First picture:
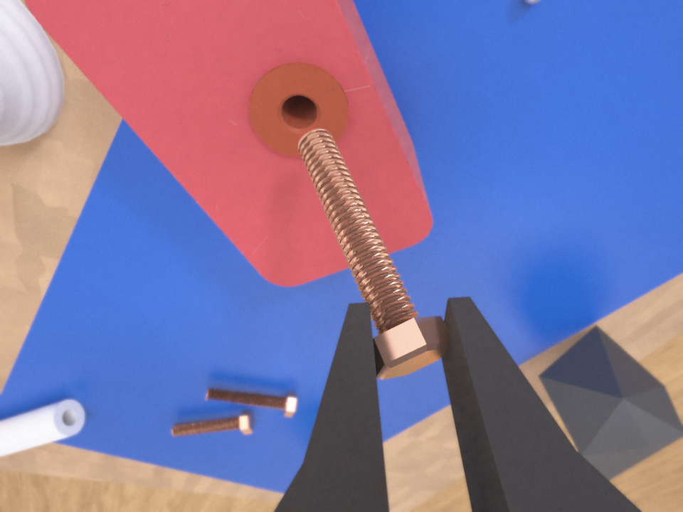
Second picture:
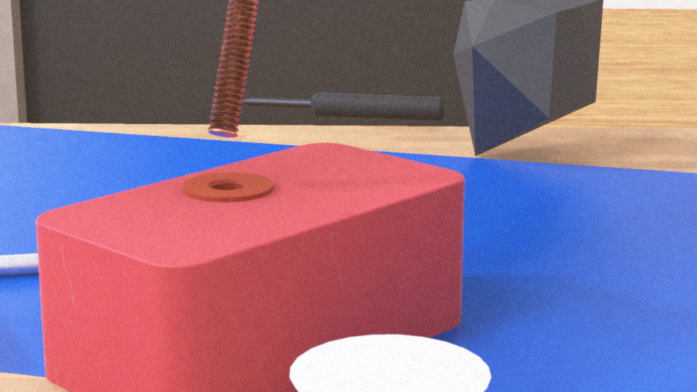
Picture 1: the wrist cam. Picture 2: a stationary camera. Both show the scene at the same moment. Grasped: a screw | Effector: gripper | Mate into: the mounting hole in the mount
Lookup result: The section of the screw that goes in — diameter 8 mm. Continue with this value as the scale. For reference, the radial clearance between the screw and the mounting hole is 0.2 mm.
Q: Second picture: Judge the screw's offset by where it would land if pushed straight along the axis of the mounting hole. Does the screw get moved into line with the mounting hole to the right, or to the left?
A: right
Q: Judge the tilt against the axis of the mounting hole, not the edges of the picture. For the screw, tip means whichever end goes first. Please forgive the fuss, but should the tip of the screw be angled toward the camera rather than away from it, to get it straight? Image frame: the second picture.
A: No
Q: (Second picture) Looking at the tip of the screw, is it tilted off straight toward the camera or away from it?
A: Toward
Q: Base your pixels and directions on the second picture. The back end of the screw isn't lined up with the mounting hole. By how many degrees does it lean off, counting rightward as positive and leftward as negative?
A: +10°
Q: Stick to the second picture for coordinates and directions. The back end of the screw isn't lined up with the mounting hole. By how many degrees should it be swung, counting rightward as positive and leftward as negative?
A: -10°
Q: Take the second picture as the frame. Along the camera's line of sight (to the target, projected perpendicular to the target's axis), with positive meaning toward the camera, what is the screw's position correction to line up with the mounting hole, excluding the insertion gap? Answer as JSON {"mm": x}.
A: {"mm": 3.5}
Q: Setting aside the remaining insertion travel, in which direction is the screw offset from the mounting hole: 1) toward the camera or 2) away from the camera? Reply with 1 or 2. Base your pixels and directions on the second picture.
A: 2
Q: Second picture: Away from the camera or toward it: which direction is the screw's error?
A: Away from the camera.
